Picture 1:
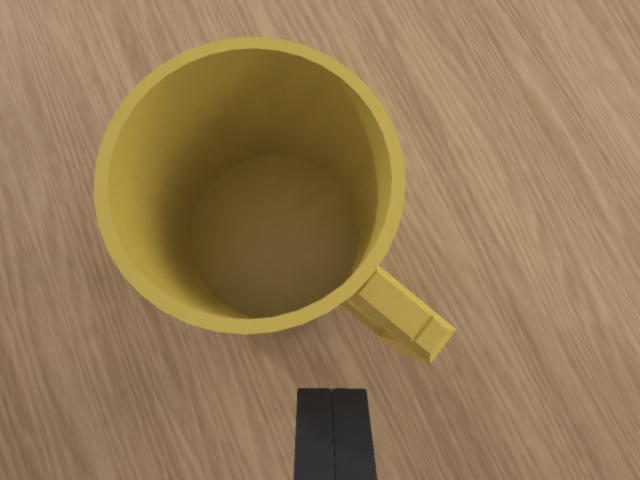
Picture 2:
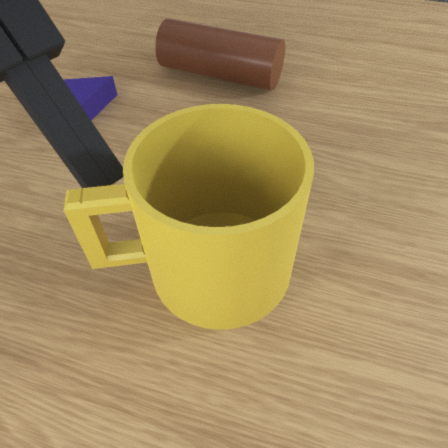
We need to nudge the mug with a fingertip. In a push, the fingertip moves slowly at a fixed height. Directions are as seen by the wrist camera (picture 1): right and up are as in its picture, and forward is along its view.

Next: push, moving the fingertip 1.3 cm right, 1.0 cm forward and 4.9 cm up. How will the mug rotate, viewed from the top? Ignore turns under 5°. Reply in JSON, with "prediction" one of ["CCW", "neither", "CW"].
{"prediction": "CCW"}

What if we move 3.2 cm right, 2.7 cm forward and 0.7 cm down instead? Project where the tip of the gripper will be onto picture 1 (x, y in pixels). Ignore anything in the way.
[411, 387]

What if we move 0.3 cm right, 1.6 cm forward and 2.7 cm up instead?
[339, 305]

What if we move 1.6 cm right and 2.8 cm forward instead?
[370, 369]

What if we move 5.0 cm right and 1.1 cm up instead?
[488, 360]

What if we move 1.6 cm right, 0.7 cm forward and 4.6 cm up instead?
[379, 252]

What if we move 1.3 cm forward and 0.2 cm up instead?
[330, 375]
